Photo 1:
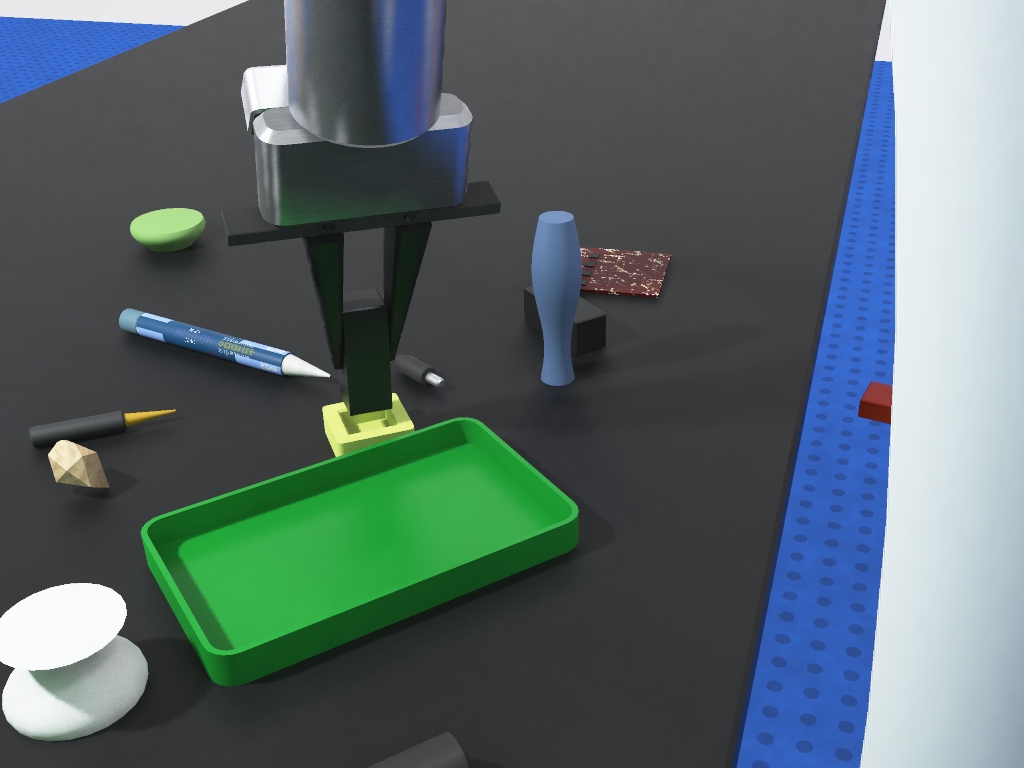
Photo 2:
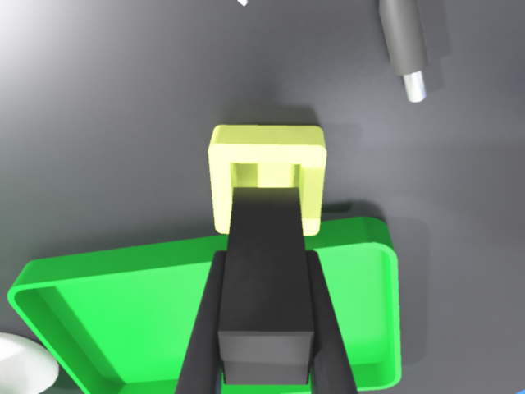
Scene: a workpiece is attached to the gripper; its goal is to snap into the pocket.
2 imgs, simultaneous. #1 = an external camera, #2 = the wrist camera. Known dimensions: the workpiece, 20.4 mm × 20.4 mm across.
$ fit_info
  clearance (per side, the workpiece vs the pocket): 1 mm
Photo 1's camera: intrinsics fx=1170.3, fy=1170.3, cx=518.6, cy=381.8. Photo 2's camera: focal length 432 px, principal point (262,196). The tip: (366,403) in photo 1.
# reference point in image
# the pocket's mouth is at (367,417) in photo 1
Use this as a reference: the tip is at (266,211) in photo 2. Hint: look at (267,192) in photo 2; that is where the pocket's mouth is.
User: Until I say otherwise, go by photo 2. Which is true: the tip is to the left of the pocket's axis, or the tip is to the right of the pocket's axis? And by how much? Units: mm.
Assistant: 0.0 mm
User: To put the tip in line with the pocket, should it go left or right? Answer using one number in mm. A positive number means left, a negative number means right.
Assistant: 0.0
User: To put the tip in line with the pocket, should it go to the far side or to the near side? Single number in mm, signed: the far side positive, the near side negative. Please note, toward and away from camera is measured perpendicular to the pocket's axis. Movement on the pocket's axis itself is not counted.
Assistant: -1.2
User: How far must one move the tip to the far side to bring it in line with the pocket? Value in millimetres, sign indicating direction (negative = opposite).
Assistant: -1.2
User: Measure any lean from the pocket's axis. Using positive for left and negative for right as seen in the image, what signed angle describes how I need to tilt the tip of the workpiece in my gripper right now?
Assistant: -2°
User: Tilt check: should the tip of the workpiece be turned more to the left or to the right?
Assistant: right
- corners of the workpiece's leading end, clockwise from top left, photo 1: (342,397), (380,390), (390,409), (351,416)
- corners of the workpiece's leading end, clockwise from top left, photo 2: (235,187), (296,187), (294,233), (237,233)
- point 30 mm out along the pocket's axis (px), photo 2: (263,255)
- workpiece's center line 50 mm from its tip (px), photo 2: (266,345)
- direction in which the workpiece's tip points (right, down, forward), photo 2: [0.01, -0.60, 0.80]
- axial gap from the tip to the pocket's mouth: 8.5 mm
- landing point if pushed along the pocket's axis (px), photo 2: (266,195)
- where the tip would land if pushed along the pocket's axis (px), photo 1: (367,418)
